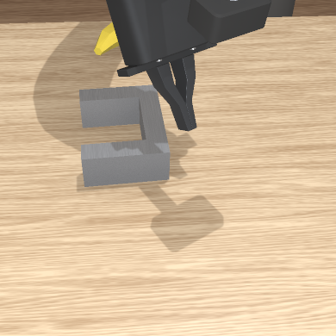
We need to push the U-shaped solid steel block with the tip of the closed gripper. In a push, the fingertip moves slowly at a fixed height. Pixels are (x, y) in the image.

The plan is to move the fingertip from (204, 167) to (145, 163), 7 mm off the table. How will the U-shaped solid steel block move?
It slides, and turns clockwise by about 25° (seen from above).
